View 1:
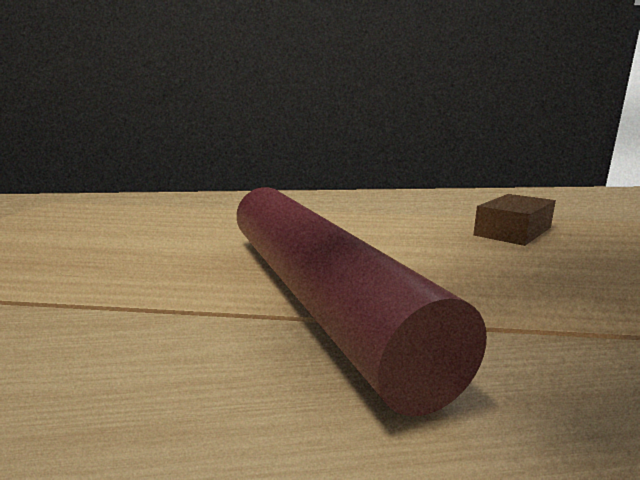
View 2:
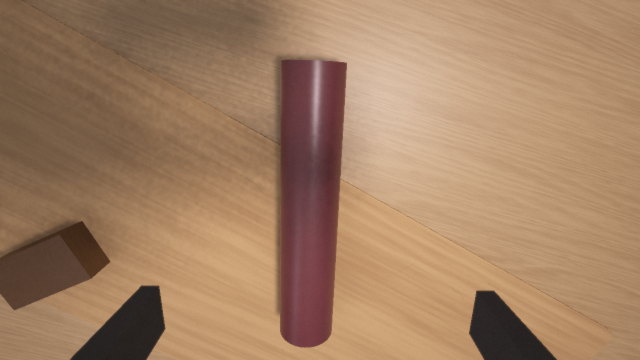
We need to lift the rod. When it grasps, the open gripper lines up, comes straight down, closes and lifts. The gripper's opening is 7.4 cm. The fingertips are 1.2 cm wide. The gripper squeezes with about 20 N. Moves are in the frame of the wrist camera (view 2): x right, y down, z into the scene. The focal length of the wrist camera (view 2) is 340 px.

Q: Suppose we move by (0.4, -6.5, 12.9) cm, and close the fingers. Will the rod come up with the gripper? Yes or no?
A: Yes
